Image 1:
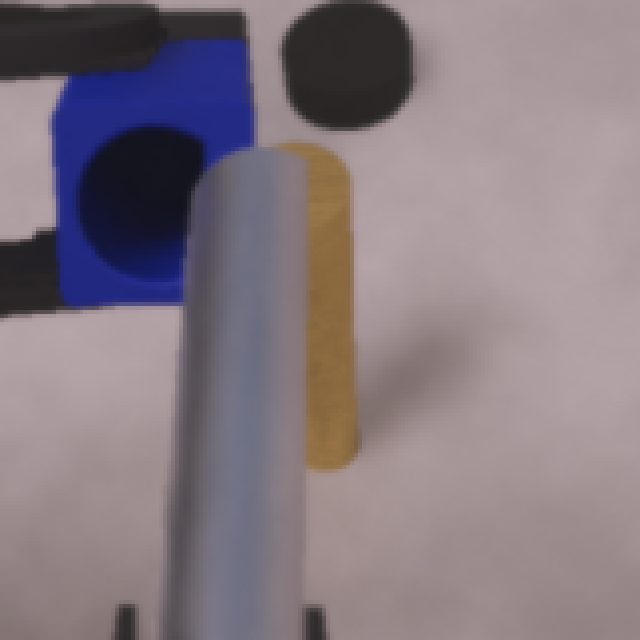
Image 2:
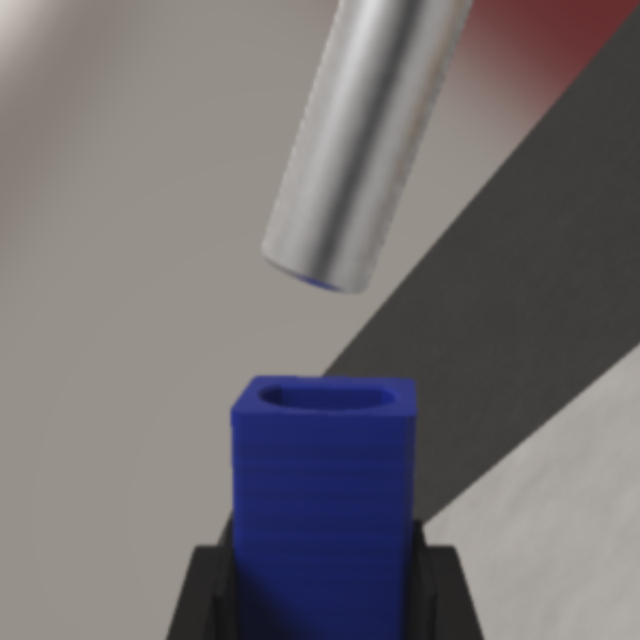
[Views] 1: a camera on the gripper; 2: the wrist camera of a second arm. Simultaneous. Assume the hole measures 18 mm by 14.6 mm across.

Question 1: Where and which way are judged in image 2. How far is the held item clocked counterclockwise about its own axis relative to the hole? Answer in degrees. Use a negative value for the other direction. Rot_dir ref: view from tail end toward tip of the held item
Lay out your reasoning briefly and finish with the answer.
Across its tip, its midline runs from [266, 258] to [357, 293]
Matched to the hole, that would run from [266, 258] to [357, 292]
So it's rolled about 1° clockwise
Answer: -1
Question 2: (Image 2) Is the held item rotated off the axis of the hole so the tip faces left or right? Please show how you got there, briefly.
Tip at [312, 275]
30 mm back along its center line: [388, 53]
If it were straight, that would be at [312, 39]
The difference has a component of 75.8 px right
At about 7.72 px/mm, that's 75.8 / 7.72 = 9.8 mm
Its tail end leans asin(9.8 / 30) = 19° that way, so its tip points left
Answer: Left
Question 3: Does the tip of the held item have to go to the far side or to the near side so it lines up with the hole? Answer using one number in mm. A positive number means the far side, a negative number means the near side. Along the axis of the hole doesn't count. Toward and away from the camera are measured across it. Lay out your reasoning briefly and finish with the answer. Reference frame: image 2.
Image 2: tip at [312, 275], hole at [328, 393]
Image 1: tip at [264, 206], hole at [156, 207]
Let g be the gap along the axis, d the offset away from image 2's camera, and s the offset to the right in image 2
s ≈ -2.4 mm
In image 2 it looks 16.5 mm out along the axis: 0.98 g + 0.21 d = 16.5
In image 1 it looks 11.4 mm across the axis (right is positive): 0.97 d + 0.24 s = 11.4
Solving: g = 14.2 mm, d = 12.3 mm
Answer: -12.3
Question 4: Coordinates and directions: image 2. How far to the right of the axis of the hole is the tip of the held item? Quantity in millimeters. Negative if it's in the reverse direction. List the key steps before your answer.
Tip at [312, 275], hole at [328, 393]
Gap along the axis ≈ 14.1 mm
Pushed straight in, it lands at [311, 375]
Its miss has a component of 16.9 px left
Scale that way ≈ 7.18 px/mm
Offset = 16.9 / 7.18 = 2.4 mm
Answer: -2.4
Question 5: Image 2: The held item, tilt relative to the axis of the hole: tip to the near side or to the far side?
Far side
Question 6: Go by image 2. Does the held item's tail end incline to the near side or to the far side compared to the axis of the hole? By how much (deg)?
Near side, 4 degrees
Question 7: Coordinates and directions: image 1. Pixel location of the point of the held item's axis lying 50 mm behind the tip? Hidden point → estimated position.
[252, 527]
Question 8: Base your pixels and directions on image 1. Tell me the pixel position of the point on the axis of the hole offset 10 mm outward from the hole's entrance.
[153, 229]
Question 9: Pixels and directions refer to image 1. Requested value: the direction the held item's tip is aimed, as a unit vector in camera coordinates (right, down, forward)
[0.03, -0.72, 0.70]
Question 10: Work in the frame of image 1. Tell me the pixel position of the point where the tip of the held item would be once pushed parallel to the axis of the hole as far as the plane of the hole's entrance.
[261, 176]
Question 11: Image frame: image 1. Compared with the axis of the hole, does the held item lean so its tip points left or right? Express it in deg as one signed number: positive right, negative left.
2
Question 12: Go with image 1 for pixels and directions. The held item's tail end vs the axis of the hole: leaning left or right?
Left
